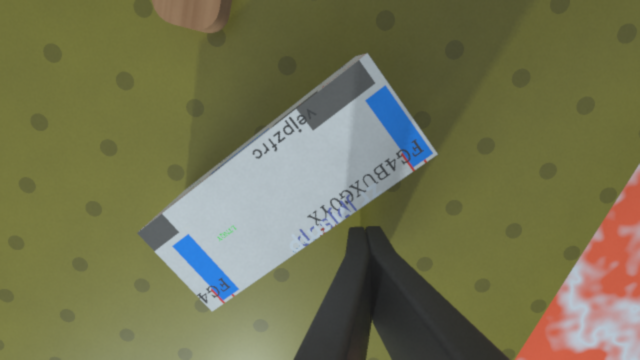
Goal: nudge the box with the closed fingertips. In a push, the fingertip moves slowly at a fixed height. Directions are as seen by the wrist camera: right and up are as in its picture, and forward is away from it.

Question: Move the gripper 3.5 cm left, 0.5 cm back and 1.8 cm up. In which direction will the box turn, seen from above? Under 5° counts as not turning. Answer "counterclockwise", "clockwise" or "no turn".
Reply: clockwise
